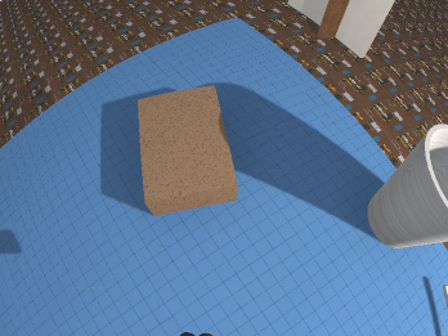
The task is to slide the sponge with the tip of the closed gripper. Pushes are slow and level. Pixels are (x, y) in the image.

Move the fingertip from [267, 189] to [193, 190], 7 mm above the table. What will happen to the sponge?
It slides, and turns clockwise by about 25° (seen from above).
